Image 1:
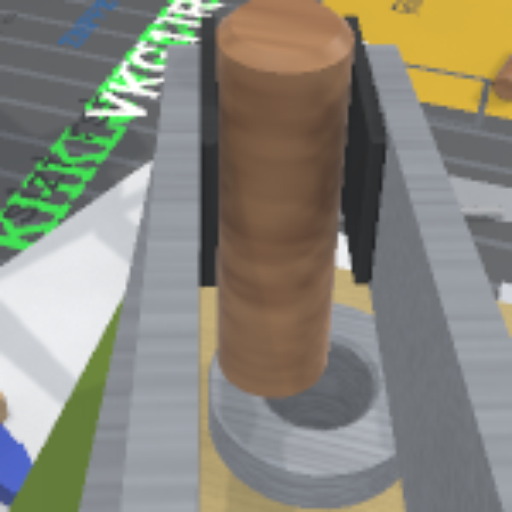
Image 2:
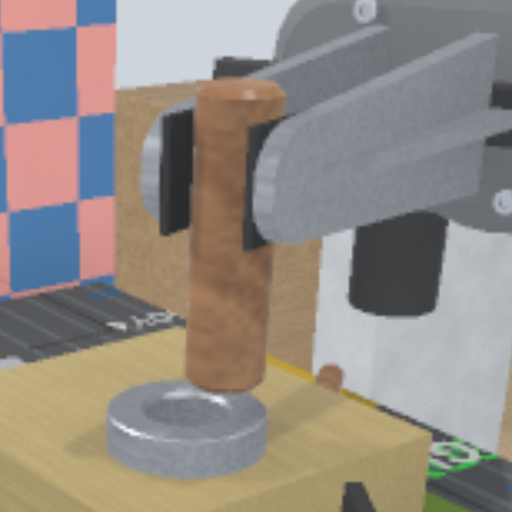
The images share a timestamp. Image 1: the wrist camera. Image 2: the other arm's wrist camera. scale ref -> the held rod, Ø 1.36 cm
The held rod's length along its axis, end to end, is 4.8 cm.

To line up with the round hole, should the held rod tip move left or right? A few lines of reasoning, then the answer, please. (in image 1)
Tip at [271, 360], round hole at [317, 378]
Gap along the axis ≈ 5.6 mm
Pushed straight in, it lands at [270, 390]
Its miss has a component of 46.0 px left
Scale that way ≈ 7.9 px/mm
Offset = 46.0 / 7.9 = 5.8 mm
Final answer: Right
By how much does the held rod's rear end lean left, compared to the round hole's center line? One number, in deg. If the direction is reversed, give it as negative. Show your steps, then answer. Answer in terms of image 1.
Tip at [271, 360]
30 mm back along its center line: [279, 169]
If it were straight, that would be at [281, 167]
The difference has a component of 1.9 px left
At about 9.29 px/mm, that's 1.9 / 9.29 = 0.2 mm
Its rear end leans asin(0.2 / 30) = 0° that way
Final answer: 0
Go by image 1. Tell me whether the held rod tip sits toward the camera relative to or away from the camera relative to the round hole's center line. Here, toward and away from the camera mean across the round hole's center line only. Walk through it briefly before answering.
Image 1: tip at [271, 360], round hole at [317, 378]
Image 2: tip at [223, 382], round hole at [186, 408]
Let g be the gap along the axis, d the offset away from image 1's camera, and s the offset to the right in image 1
s ≈ -5.8 mm
In image 1 it looks 1.5 mm out along the axis: 0.65 g + 0.76 d + 0.02 s = 1.5
In image 2 it looks 4.5 mm out along the axis: 0.92 g - 0.29 d + 0.24 s = 4.5
Solving: g = 5.6 mm, d = -2.6 mm
Final answer: Toward
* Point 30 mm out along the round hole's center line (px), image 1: [333, 196]
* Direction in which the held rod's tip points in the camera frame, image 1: [-0.03, 0.84, 0.54]
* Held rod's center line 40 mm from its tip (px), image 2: [238, 140]
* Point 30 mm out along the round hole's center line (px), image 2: [192, 236]
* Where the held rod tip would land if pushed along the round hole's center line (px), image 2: [222, 413]
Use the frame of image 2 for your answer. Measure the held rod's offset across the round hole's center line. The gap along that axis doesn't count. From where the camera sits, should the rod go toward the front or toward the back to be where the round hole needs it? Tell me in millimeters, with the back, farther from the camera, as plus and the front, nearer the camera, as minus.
+1.6 mm
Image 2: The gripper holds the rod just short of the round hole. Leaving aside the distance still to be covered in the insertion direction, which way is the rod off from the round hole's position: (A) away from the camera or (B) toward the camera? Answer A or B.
B
